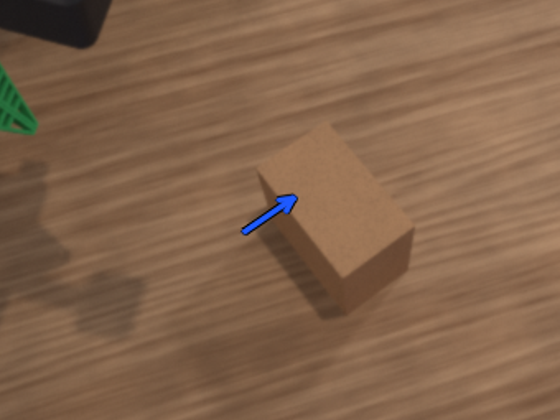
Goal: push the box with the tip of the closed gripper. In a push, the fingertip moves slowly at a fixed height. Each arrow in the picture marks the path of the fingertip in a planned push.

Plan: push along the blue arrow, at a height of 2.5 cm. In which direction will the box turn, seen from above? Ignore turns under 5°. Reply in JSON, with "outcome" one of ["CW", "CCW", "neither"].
{"outcome": "CW"}
